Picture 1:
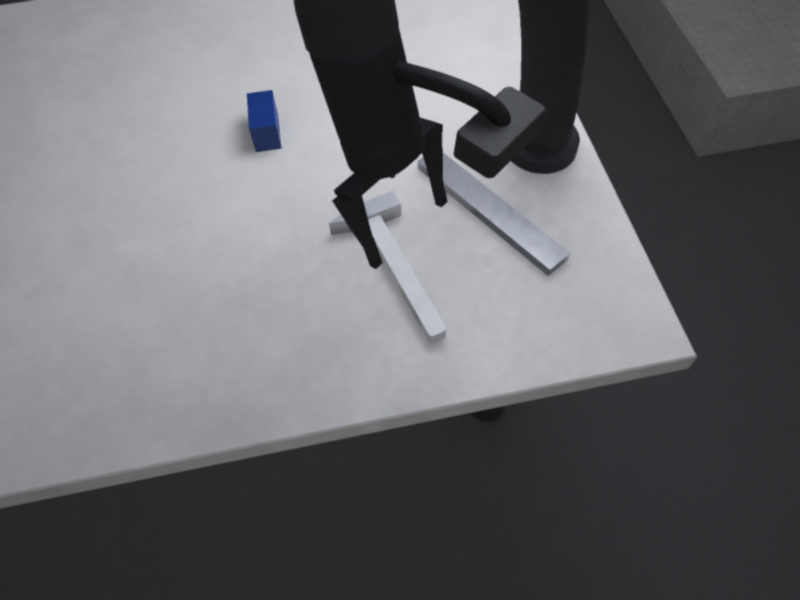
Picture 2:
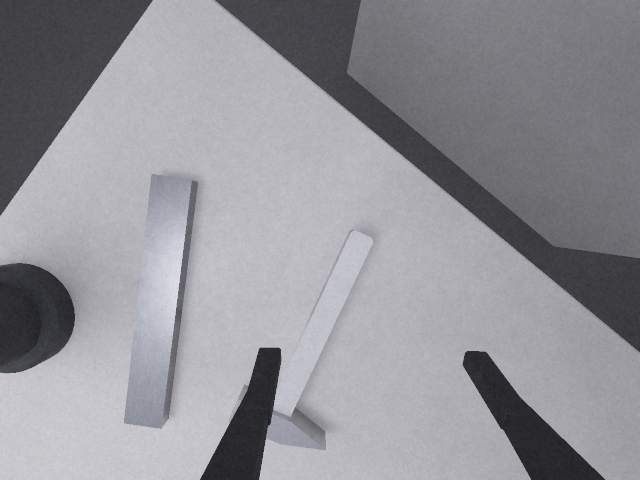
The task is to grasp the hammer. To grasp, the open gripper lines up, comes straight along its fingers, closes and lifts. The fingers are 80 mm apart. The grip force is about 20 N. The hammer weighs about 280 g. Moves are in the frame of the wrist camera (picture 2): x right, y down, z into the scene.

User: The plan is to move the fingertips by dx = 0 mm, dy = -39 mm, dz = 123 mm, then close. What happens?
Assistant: It swings in the fingers, since they grip too far from its center of mass.

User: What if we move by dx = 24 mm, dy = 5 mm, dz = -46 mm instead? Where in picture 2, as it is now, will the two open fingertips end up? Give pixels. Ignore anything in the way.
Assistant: (344, 432) and (620, 437)

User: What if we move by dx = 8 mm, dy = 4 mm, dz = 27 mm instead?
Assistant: (303, 344) and (455, 346)

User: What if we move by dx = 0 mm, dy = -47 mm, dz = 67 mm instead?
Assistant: (294, 244) and (415, 246)

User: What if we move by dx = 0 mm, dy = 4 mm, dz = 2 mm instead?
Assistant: (281, 362) and (461, 365)

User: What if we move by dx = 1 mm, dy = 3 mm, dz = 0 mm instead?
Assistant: (283, 362) and (465, 365)

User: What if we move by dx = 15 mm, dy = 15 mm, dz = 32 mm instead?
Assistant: (317, 360) and (463, 363)

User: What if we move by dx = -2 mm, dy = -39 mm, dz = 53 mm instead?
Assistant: (289, 259) and (419, 261)
